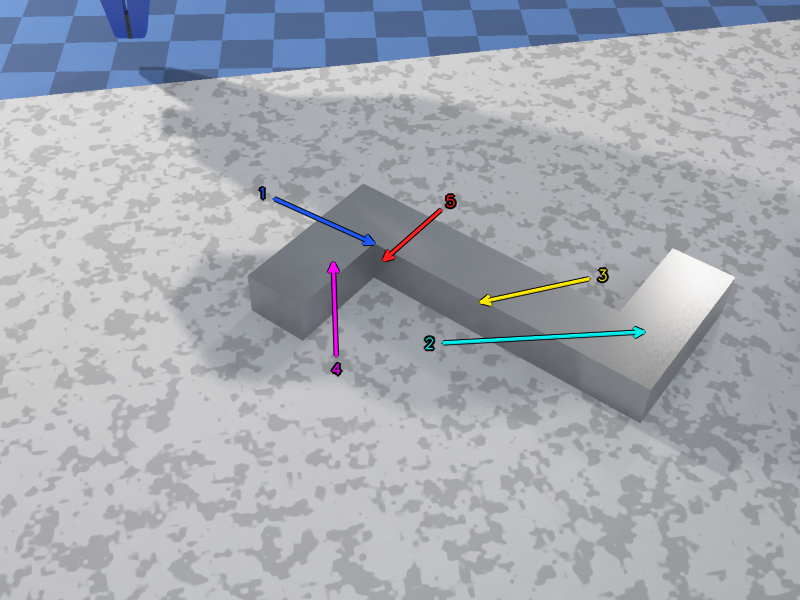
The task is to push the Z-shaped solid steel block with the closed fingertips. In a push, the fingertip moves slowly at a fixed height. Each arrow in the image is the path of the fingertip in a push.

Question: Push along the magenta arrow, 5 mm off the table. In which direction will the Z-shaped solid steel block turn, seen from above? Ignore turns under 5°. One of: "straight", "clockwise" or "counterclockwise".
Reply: clockwise
